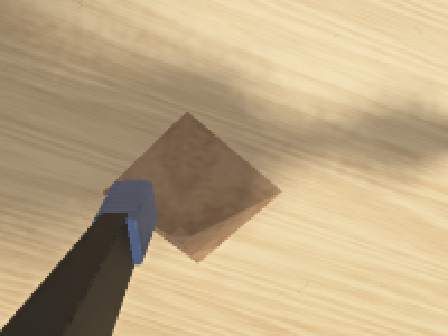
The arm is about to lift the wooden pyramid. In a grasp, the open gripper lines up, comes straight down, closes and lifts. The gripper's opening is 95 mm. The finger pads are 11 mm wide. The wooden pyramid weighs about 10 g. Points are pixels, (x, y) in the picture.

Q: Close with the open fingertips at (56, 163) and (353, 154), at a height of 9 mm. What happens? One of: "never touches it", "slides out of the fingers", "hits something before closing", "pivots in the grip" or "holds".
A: slides out of the fingers
